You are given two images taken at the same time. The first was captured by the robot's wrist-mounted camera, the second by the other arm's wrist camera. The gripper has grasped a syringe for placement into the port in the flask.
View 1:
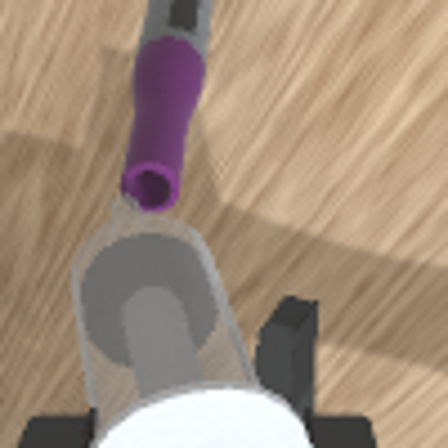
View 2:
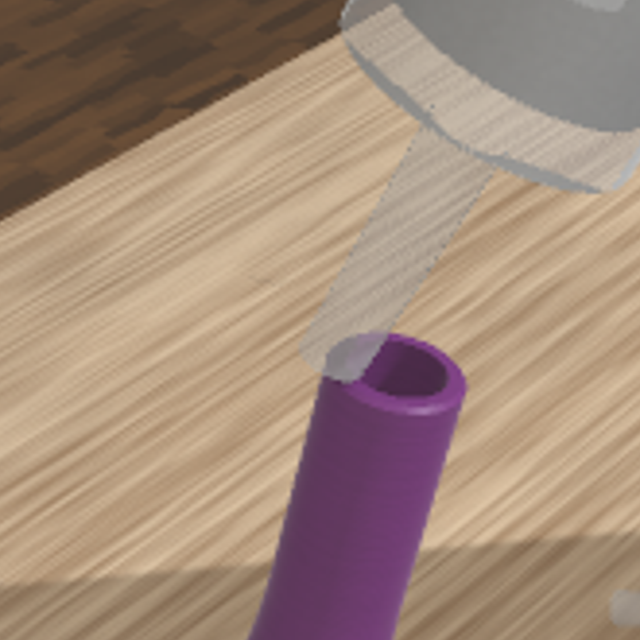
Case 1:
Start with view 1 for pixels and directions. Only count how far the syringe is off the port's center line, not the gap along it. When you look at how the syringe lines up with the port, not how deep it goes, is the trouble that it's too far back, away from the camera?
Yes

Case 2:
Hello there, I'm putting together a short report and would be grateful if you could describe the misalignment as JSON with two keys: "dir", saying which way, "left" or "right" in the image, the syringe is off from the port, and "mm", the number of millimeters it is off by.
{"dir": "left", "mm": 3.6}

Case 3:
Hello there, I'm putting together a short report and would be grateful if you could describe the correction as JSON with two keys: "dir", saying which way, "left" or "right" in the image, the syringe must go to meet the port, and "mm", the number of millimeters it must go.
{"dir": "right", "mm": 3.6}

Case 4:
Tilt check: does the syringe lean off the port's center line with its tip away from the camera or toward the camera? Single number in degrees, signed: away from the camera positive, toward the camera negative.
8

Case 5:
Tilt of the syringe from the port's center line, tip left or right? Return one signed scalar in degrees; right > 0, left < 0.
-11

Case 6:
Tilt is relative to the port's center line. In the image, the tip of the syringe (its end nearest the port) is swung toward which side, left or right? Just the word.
left
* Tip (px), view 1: (124, 206)
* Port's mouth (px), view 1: (149, 189)
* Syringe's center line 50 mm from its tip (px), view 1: (168, 374)
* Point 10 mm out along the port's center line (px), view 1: (144, 222)
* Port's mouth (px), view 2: (398, 368)
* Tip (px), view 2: (330, 360)
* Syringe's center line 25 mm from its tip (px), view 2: (496, 84)
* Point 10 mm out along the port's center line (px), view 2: (430, 256)
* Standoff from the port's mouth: 0.7 mm
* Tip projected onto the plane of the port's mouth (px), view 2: (328, 368)
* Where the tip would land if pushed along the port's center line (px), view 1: (124, 203)

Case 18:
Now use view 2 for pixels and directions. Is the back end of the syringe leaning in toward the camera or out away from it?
away
